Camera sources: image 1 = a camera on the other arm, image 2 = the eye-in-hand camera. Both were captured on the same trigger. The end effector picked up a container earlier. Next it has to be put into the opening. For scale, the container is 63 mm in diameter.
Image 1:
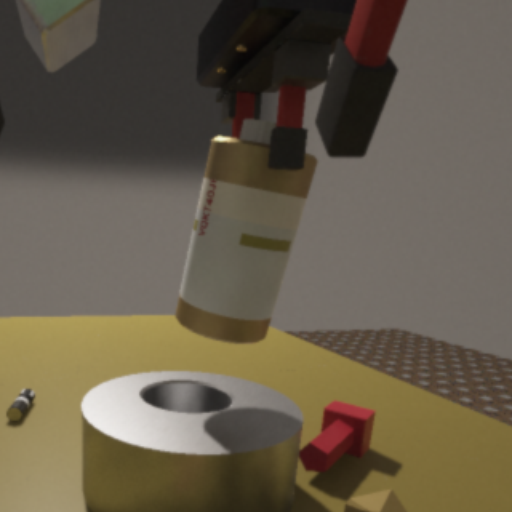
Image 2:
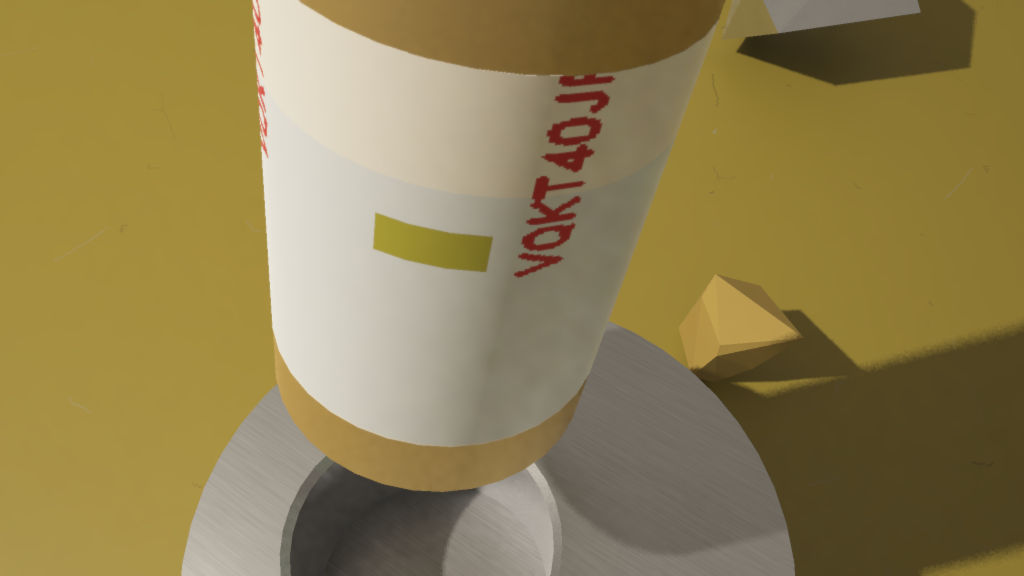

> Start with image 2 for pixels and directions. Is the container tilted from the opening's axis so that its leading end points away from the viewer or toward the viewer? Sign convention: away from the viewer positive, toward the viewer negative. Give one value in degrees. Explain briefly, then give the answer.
Leading end at [431, 362]
50 mm back along its center line: [459, 177]
If it were straight, that would be at [409, 201]
The difference has a component of 19.7 px away from the viewer
At about 4.5 px/mm, that's 19.7 / 4.5 = 4.4 mm
Its rear end leans asin(4.4 / 50) = 5° that way, so its leading end points toward the viewer
Answer: -5
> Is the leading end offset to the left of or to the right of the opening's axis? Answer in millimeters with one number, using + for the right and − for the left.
+9.0
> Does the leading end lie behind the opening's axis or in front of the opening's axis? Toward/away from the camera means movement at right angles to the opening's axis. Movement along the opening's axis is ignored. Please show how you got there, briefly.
Image 2: leading end at [431, 362], opening at [421, 538]
Image 1: leading end at [219, 326], opening at [187, 394]
Let g be the gap along the axis, d the offset away from image 2's camera, and s the offset to the right in image 2
s ≈ 9.0 mm
In image 2 it looks 34.0 mm out along the axis: 0.36 g + 0.93 d - 0.05 s = 34.0
In image 1 it looks 47.6 mm out along the axis: 0.94 g + 0.15 d - 0.3 s = 47.6
Solving: g = 50.7 mm, d = 17.4 mm
Answer: behind
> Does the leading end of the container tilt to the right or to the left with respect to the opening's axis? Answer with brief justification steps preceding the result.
Leading end at [431, 362]
50 mm back along its center line: [459, 177]
If it were straight, that would be at [409, 201]
The difference has a component of 54.5 px to the right
At about 6.08 px/mm, that's 54.5 / 6.08 = 9.0 mm
Its rear end leans asin(9.0 / 50) = 10° that way, so its leading end points to the left
Answer: left
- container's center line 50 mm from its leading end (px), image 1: [238, 254]
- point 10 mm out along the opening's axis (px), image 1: [187, 381]
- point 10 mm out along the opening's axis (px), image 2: [418, 523]
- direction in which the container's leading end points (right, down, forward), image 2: [-0.16, 0.68, 0.72]
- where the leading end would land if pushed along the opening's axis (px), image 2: [445, 465]
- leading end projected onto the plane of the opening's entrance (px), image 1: [214, 396]
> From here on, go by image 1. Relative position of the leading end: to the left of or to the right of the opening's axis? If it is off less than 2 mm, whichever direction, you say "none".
right
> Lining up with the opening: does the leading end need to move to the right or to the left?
left
